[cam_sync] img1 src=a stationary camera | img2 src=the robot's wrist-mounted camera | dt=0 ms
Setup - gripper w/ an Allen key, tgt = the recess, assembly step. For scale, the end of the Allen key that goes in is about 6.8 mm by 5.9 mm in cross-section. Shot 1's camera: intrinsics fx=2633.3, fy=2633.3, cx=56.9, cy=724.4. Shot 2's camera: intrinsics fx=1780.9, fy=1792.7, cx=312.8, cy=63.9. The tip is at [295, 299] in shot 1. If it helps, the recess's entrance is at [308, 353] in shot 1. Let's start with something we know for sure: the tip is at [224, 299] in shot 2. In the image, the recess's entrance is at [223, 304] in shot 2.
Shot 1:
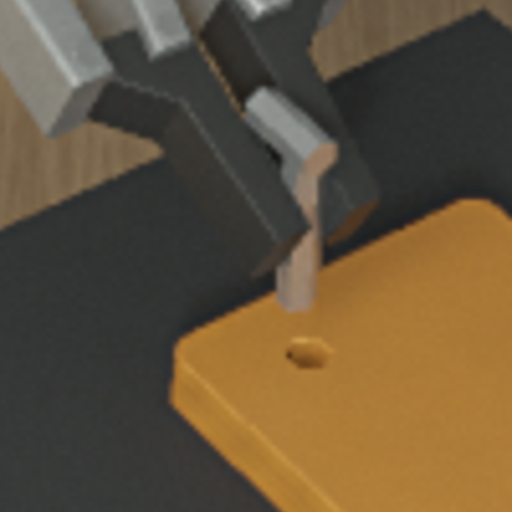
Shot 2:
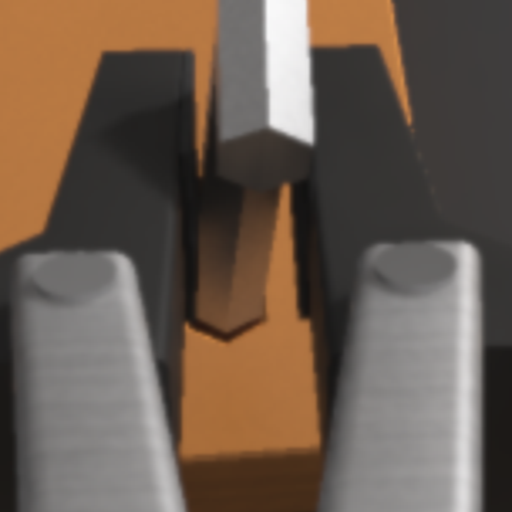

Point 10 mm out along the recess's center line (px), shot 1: [316, 308]
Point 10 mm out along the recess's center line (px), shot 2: [220, 236]
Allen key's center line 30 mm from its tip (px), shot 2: [256, 53]
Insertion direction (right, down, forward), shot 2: [-0.01, 0.66, 0.75]
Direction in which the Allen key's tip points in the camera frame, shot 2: [-0.11, 0.66, 0.74]
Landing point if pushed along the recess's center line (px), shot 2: [227, 353]
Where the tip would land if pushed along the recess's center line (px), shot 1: [289, 335]
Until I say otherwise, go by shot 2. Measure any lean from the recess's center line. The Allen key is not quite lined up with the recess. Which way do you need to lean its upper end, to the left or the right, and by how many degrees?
To the left, 5°
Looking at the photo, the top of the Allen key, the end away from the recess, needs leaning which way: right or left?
left
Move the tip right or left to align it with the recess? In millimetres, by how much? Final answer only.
0 mm
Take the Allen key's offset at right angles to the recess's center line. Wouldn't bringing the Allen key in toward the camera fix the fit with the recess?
No
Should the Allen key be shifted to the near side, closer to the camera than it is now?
No
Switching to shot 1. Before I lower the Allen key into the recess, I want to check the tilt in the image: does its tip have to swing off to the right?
No
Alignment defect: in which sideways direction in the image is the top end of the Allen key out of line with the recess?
Left
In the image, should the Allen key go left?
No
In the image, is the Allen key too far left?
Yes
